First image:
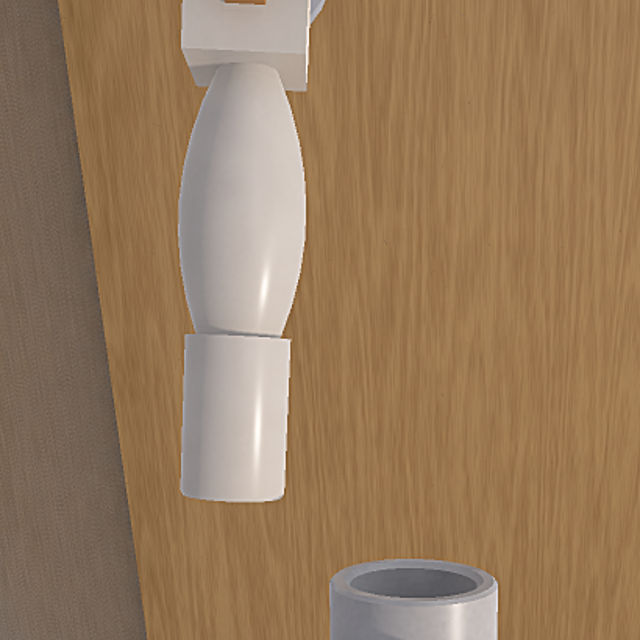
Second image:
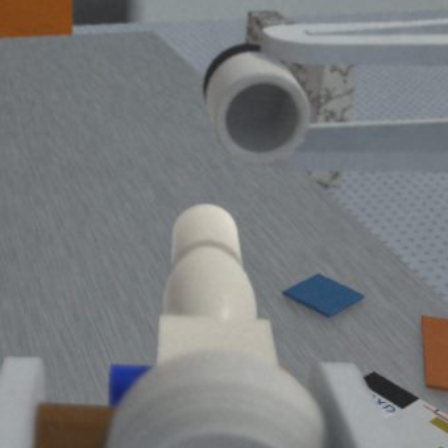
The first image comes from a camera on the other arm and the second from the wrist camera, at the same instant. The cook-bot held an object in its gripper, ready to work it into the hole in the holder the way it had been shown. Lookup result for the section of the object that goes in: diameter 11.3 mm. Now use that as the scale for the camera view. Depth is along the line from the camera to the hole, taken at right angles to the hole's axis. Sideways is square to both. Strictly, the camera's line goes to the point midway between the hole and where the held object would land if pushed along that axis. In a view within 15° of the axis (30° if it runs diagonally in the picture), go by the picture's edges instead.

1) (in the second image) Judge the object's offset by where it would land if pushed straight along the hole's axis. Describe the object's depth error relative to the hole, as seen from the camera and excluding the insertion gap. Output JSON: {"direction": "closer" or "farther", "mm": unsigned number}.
{"direction": "farther", "mm": 14.4}
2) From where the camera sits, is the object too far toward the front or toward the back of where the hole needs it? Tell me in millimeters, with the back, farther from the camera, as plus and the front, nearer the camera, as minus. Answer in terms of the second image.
+14.4 mm
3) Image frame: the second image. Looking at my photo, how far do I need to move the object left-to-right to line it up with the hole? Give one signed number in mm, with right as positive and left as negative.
+15.8 mm
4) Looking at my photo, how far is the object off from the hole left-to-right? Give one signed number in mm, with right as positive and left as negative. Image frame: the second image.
-15.8 mm
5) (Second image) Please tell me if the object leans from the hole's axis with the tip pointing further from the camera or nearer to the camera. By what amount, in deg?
further, 4°
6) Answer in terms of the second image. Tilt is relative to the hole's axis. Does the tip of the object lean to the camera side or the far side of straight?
It leans to the far side, by 4°.
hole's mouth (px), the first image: (413, 578)
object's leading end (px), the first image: (232, 495)
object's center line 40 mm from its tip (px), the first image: (246, 117)
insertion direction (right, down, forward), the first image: [0.01, 0.98, 0.19]
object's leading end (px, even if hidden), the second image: (204, 233)
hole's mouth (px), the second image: (262, 119)
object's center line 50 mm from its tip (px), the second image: (213, 381)
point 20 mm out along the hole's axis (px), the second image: (281, 158)
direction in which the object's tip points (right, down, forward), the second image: [0.09, -0.33, 0.94]
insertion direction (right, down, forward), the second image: [0.02, -0.39, 0.92]
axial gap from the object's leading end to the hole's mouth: 6.9 mm
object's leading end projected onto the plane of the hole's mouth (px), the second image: (201, 217)
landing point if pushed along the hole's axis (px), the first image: (233, 556)
